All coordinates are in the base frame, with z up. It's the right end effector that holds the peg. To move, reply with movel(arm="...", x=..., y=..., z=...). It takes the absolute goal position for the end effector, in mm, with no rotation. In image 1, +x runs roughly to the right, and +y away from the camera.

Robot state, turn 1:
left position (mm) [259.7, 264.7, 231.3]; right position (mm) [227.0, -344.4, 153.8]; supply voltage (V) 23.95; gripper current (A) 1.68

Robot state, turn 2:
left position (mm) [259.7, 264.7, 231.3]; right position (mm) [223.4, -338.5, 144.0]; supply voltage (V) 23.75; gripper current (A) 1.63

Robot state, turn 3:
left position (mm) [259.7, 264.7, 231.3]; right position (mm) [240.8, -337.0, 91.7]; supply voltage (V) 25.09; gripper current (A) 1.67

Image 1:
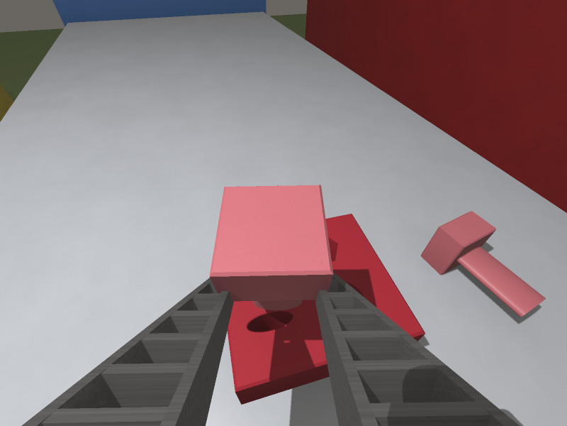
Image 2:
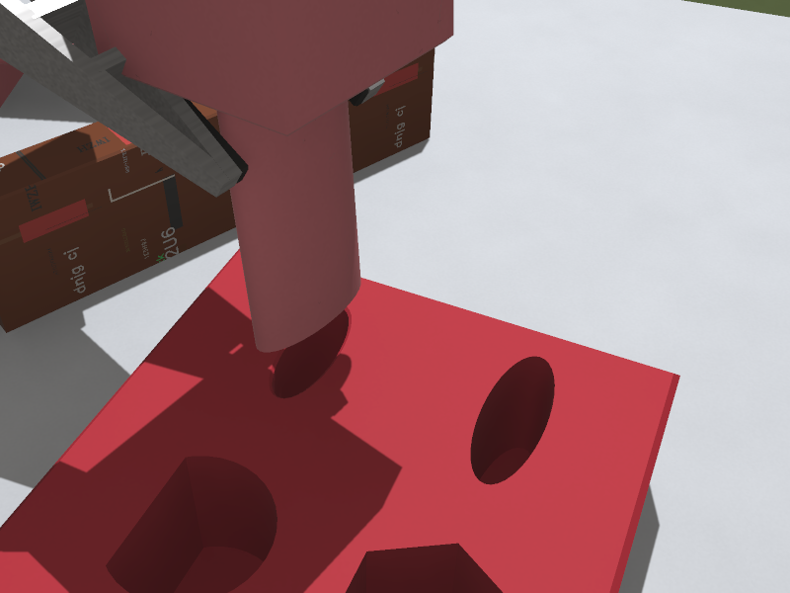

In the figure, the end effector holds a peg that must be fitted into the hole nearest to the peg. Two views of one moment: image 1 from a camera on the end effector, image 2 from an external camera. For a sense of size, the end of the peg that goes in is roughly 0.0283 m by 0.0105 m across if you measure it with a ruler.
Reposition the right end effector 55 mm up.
movel(arm="right", x=240.8, y=-337.0, z=146.7)
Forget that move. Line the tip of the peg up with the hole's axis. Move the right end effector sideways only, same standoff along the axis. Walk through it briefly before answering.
Now at [240.8, -337.0, 91.7]
Move by [-4.5, -4.4, 0.0]
x: 240.8 - 4.5 = 236.3
y: -337.0 - 4.4 = -341.4
z: 91.7 + 0.0 = 91.7
Answer: movel(arm="right", x=236.3, y=-341.4, z=91.7)
